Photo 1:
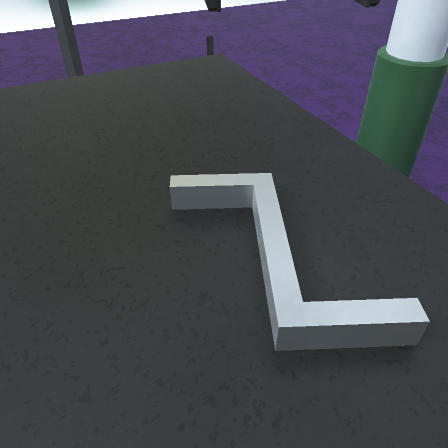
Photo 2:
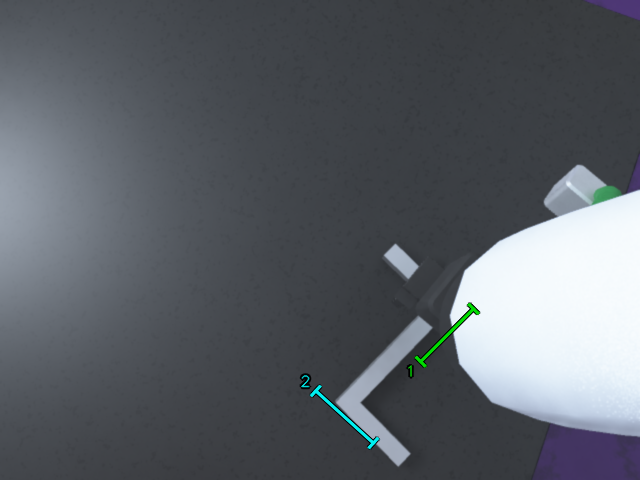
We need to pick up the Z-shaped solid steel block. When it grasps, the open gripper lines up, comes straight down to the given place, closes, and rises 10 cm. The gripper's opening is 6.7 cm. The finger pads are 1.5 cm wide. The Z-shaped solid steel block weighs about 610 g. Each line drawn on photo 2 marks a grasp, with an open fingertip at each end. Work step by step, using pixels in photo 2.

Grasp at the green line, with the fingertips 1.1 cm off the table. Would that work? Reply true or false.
Open fingertips: [420, 361] and [473, 308]
Way in: clear.
Between the pads: nothing. They close 0.7 cm to the side of it.
Answer: false
